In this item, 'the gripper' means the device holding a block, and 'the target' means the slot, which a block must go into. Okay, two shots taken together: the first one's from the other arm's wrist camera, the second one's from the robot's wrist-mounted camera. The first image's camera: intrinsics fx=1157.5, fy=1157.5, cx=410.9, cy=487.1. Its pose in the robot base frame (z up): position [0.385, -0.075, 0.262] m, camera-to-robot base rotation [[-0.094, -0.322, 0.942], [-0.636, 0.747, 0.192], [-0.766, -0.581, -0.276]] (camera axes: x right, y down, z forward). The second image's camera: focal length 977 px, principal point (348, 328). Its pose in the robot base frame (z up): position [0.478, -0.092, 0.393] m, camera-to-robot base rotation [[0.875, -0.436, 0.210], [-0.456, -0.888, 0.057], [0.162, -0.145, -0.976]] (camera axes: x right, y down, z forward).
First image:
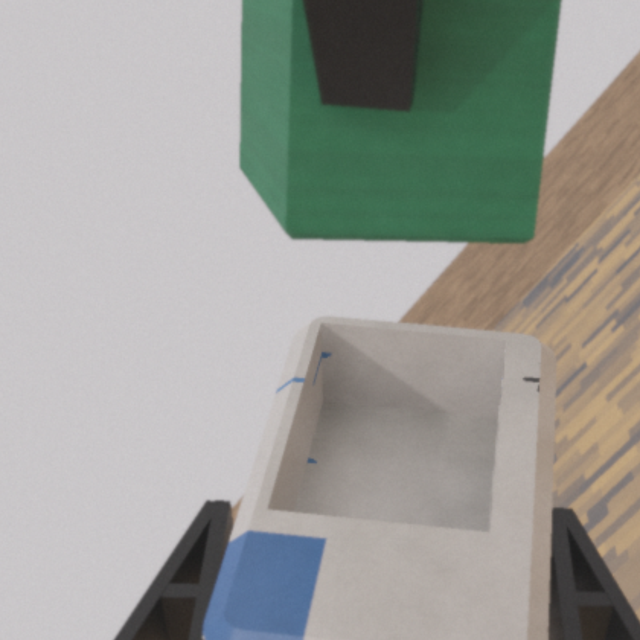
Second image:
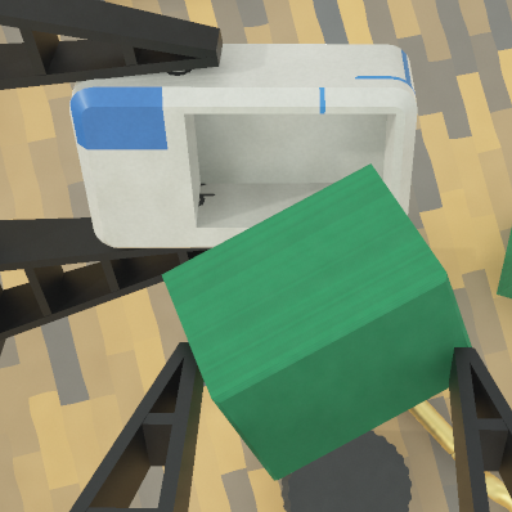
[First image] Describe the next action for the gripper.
Swing the block's rear end 3° to the left and 19° toward the viewer, pivoting on its leading end. Turn it 20° clockwise, as seen from its rear end. Move the block 3.3 mm to the right. Then slide it straight in.

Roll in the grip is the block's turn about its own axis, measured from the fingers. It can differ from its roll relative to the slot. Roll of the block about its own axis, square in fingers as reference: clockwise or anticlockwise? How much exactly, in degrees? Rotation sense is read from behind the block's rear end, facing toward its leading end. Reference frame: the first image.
Anticlockwise, 20°
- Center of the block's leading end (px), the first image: (371, 206)
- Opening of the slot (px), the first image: (397, 417)
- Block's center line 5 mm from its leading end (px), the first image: (374, 155)
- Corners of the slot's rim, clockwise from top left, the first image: (320, 322), (506, 339), (489, 532), (266, 509)
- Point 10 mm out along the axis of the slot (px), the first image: (399, 348)
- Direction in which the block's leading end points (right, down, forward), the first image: [-0.07, 0.91, 0.41]
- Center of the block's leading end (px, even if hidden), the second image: (291, 265)
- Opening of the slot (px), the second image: (291, 173)
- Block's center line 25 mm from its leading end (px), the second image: (355, 383)
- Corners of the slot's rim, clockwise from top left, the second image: (183, 113), (396, 113), (387, 226), (196, 227)
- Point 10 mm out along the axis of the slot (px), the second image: (291, 209)
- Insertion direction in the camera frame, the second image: [-0.05, -0.71, 0.70]
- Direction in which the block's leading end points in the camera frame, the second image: [-0.38, -0.67, 0.64]
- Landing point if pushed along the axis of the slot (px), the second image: (290, 157)
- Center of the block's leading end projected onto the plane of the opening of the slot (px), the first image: (369, 414)
